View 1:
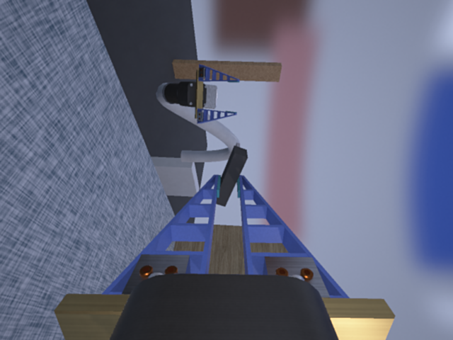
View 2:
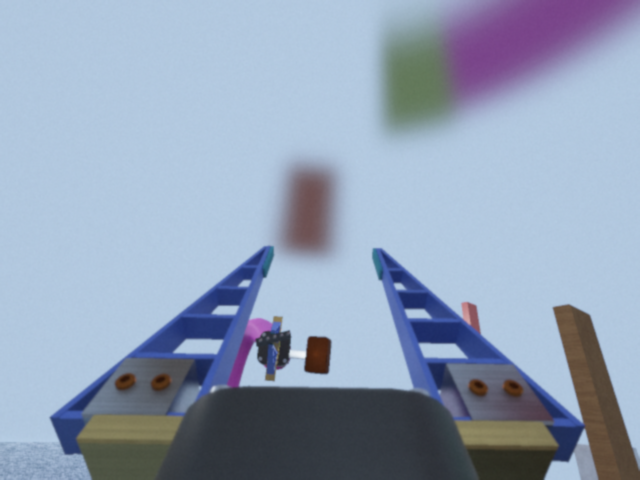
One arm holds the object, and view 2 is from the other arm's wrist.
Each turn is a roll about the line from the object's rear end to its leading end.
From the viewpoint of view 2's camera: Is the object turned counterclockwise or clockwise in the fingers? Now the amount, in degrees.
counterclockwise, 19°
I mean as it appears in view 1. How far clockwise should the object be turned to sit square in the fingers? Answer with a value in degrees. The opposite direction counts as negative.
-19
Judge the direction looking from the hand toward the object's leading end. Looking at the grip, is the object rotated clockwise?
yes
